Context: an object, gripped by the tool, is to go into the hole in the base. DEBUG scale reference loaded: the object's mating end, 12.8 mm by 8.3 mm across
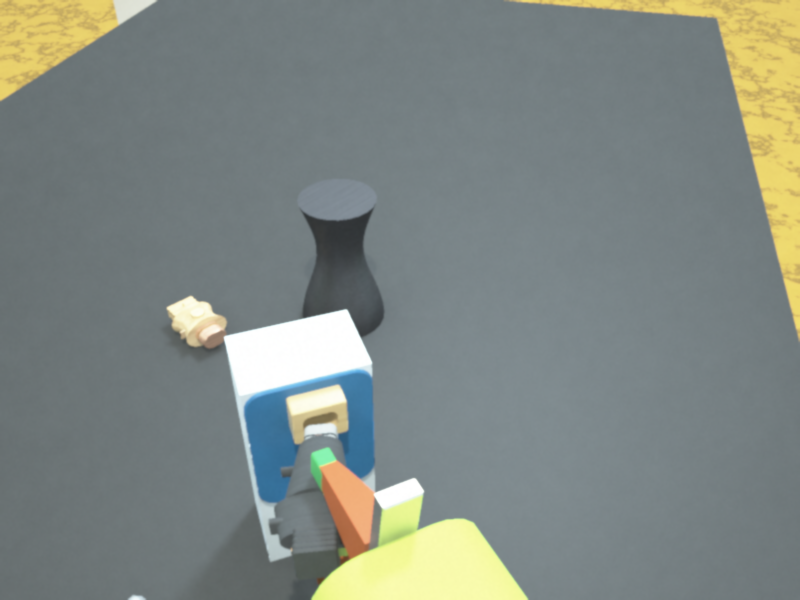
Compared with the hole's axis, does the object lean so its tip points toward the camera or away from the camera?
away

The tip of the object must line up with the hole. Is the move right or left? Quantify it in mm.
1.1 mm right

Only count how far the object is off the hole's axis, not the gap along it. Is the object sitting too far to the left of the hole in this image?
Yes

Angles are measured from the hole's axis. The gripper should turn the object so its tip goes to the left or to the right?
So the tip goes to the left.

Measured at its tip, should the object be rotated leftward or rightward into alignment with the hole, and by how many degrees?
Leftward, 14°

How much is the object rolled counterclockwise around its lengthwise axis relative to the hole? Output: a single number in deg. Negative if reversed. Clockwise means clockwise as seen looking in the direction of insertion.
2

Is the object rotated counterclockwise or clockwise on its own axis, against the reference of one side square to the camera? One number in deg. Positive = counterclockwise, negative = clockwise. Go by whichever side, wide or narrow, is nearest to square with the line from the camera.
9
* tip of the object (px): (321, 432)
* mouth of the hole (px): (320, 423)
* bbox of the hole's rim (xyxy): [303, 412, 338, 434]
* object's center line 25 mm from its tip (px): (319, 476)
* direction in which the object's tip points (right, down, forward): [-0.07, -0.50, 0.87]
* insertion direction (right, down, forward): [-0.34, -0.59, 0.74]
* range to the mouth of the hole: 31.5 cm
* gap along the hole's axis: 5.1 mm
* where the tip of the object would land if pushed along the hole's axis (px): (317, 423)
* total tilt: 18 degrees
